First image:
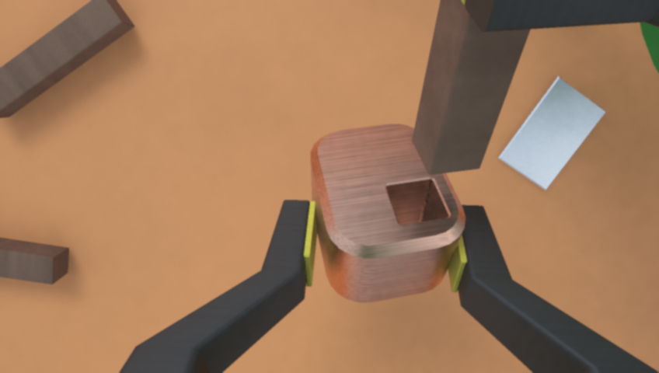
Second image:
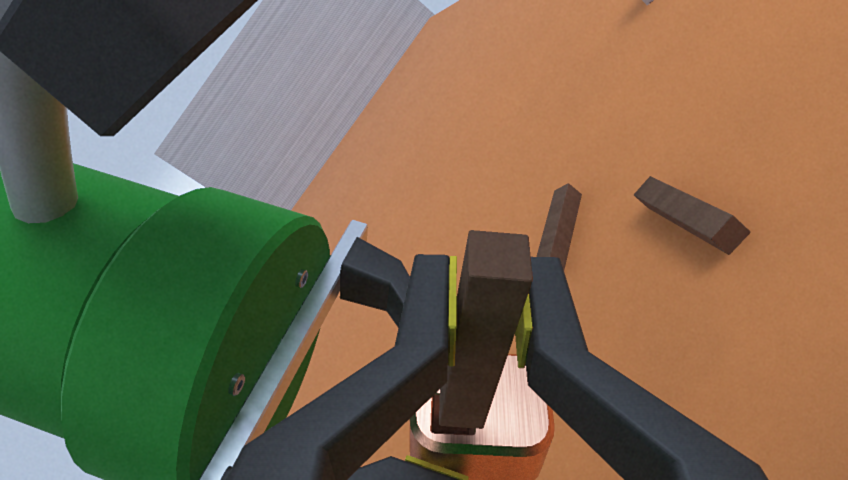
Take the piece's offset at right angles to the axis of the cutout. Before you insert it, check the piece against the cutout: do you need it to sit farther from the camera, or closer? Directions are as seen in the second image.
Farther

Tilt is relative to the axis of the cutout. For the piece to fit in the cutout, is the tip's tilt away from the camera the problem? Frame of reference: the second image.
Yes

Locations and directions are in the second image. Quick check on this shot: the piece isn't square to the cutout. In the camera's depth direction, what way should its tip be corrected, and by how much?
Toward the camera, 2°

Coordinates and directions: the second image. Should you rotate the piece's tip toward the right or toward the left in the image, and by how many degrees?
Toward the right, 4°

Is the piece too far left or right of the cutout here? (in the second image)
right

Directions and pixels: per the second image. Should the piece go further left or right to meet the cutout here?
left

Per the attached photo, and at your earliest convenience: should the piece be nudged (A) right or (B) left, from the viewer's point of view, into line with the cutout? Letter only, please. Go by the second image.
B
